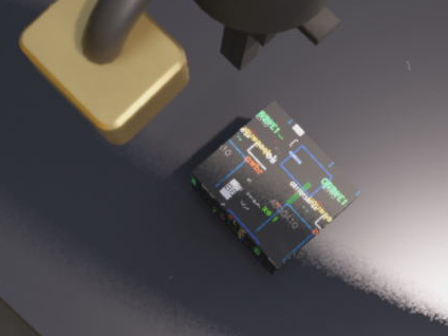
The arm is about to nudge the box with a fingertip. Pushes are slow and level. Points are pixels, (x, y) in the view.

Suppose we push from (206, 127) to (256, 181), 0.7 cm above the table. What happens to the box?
It slides along with almost no turn.
